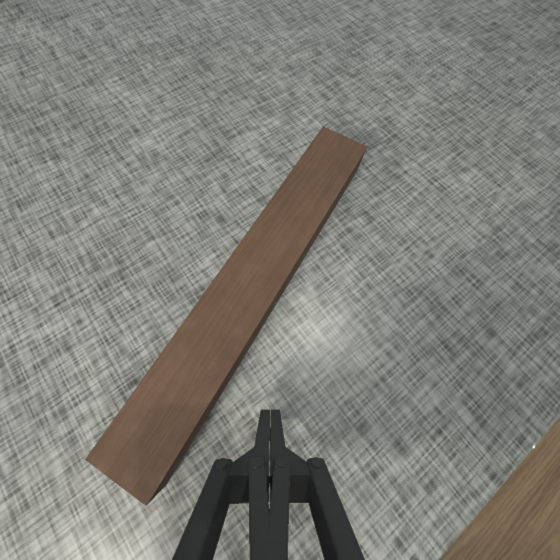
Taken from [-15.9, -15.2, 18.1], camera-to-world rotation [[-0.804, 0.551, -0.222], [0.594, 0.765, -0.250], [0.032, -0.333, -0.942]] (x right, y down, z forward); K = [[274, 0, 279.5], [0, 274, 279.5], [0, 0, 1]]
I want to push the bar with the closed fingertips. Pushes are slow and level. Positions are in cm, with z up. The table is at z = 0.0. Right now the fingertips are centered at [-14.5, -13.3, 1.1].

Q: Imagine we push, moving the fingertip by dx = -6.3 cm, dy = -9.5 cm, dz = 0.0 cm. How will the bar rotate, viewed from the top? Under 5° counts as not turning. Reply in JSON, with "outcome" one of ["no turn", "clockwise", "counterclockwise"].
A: {"outcome": "no turn"}

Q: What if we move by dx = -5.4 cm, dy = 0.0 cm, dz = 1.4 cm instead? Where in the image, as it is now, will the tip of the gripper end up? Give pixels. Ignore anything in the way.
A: [349, 360]

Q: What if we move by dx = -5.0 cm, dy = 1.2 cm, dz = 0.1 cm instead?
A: [351, 382]

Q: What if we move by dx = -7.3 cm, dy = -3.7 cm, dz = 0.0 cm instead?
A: [328, 296]

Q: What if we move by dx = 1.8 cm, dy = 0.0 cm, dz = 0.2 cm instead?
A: [242, 444]
